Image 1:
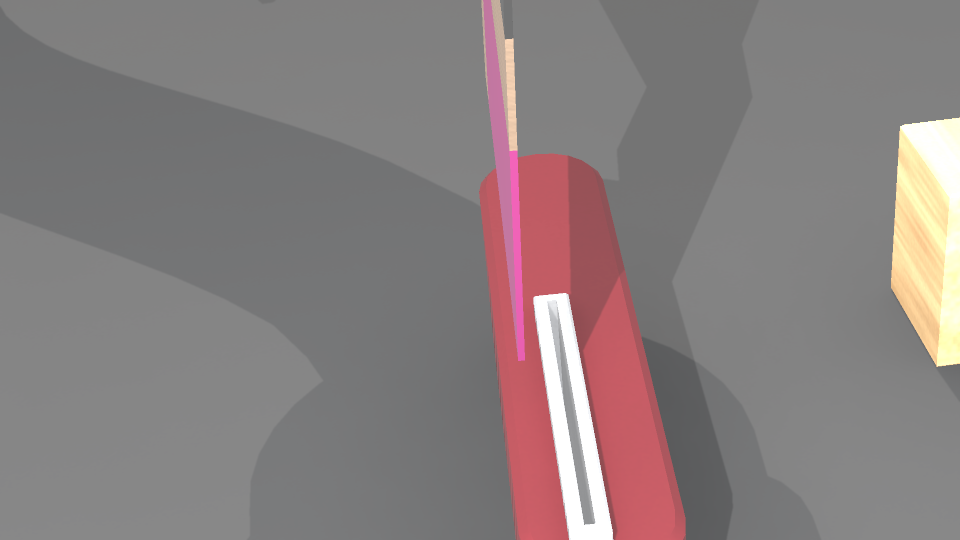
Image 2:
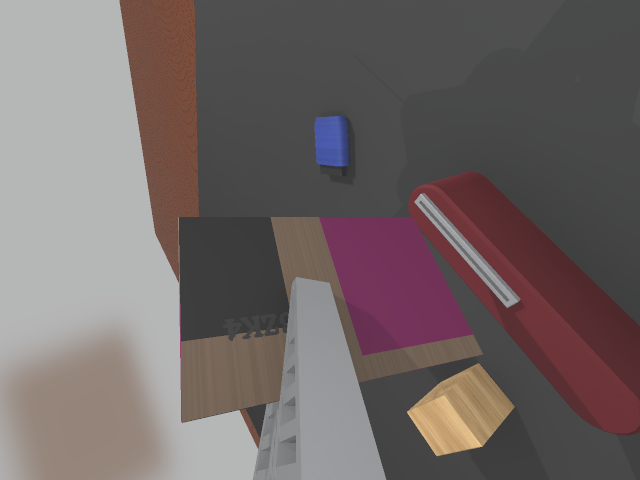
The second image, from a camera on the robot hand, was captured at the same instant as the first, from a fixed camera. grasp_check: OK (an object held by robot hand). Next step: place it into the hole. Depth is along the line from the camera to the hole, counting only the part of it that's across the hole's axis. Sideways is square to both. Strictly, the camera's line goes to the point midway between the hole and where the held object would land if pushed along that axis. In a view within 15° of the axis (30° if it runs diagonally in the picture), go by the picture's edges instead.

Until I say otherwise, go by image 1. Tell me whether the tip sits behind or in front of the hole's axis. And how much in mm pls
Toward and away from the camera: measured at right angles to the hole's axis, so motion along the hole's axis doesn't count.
Behind, 7.6 mm
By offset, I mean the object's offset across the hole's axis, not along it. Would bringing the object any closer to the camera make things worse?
No
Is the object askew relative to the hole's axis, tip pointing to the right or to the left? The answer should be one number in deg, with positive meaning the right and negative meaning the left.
-2
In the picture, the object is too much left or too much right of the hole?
Too much left
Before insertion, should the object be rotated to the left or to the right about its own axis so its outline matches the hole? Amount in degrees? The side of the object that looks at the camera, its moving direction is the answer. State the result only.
0 deg
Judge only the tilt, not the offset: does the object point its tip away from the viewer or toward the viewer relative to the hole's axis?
Away
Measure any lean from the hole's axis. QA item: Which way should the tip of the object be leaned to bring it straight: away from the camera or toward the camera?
The tip should be leaned 18° toward the camera.
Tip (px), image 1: (503, 208)
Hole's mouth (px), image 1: (569, 401)
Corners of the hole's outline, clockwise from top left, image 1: (547, 303), (556, 302), (595, 519), (583, 521)
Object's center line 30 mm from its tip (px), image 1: (496, 55)
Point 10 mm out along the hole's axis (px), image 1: (565, 346)
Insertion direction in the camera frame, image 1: [0.08, 0.84, 0.54]
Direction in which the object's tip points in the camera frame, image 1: [0.04, 0.63, 0.78]
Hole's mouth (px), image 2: (460, 247)
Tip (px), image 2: (443, 277)
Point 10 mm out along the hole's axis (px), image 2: (447, 254)
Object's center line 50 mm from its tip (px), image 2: (312, 289)
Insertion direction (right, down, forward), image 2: [0.79, -0.27, 0.55]
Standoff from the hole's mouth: 29.5 mm
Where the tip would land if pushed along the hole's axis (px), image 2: (485, 253)
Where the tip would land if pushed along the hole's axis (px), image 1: (518, 375)
